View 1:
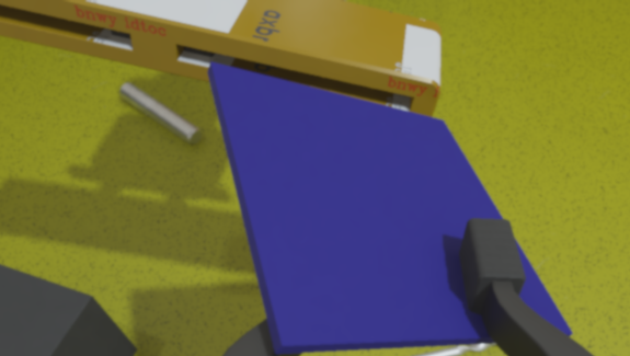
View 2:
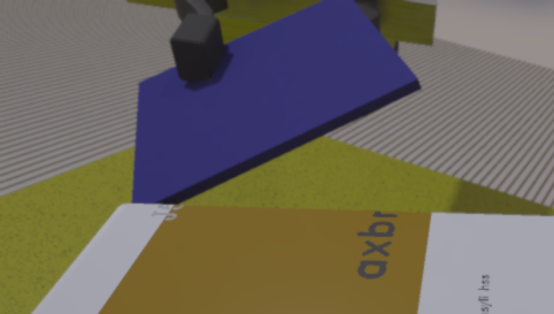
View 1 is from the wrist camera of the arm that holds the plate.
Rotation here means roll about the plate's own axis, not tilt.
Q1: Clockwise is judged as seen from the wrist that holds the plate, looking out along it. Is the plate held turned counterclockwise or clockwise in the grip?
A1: Clockwise
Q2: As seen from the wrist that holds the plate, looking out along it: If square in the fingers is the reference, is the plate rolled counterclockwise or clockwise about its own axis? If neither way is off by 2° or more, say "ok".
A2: Clockwise
